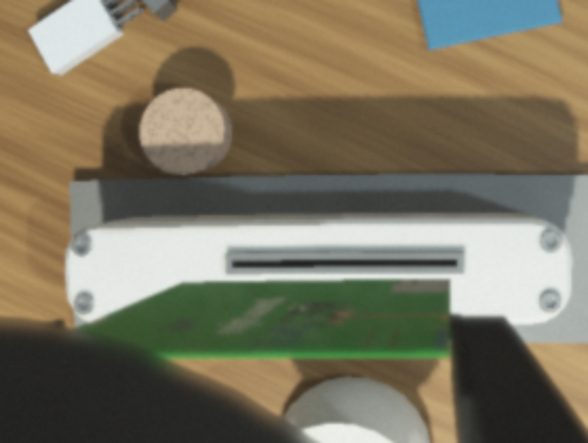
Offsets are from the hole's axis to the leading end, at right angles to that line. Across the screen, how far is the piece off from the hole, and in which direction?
2 mm to the left
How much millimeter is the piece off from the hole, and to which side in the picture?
2 mm to the left
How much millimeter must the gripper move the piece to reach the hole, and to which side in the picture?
2 mm to the right
